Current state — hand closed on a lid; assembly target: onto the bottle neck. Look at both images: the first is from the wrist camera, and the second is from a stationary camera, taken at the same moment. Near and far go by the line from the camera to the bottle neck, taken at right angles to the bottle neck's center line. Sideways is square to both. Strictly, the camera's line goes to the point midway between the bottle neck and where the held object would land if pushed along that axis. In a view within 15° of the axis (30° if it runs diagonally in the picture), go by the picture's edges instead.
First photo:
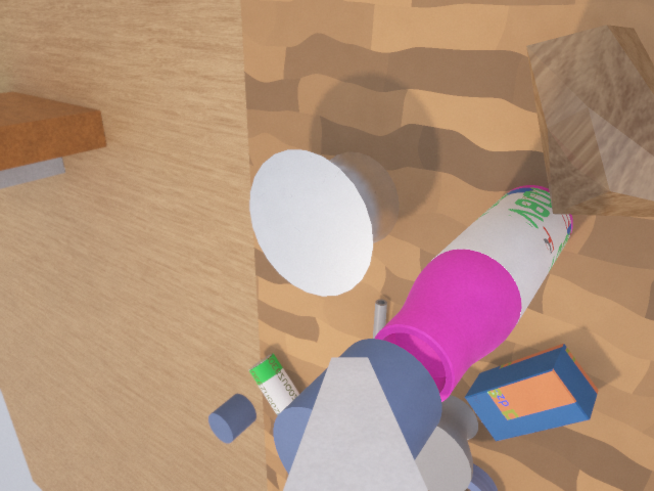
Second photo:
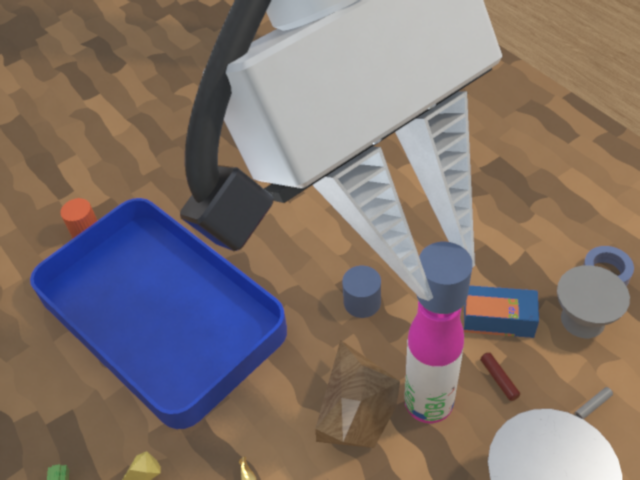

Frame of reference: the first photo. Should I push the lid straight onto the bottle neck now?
Yes. It's lined up and straight, so slide it straight on.
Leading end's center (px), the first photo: (389, 388)
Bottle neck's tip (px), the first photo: (410, 366)
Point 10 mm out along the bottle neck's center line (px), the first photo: (391, 388)
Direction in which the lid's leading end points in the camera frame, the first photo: [0.58, -0.35, 0.74]
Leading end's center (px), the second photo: (441, 293)
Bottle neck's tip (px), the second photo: (439, 302)
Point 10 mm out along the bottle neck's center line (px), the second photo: (441, 292)
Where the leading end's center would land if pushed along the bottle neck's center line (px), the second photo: (440, 303)
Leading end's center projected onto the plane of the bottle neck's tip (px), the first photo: (408, 365)
